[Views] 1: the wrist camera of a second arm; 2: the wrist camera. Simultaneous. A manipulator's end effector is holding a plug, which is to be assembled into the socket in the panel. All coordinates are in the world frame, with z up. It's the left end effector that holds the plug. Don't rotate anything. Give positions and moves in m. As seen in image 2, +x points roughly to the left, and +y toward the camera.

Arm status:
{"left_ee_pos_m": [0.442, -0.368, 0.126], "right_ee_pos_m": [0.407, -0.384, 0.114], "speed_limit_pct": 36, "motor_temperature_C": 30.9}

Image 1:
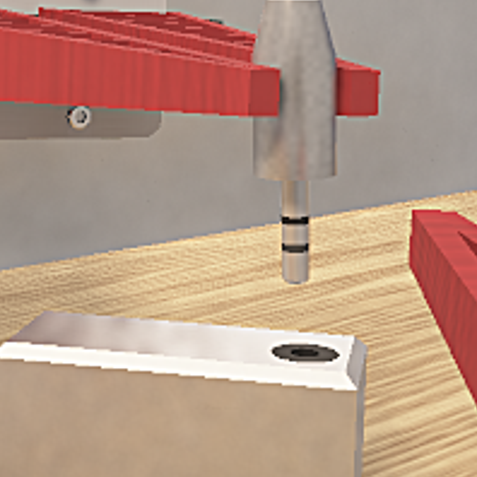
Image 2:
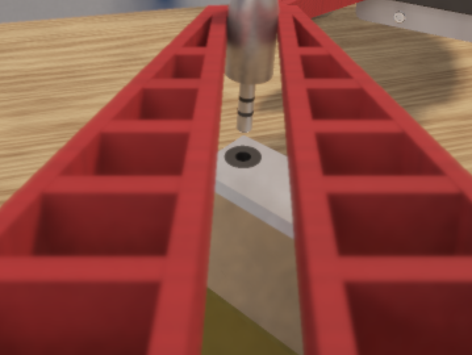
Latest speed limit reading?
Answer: 36%
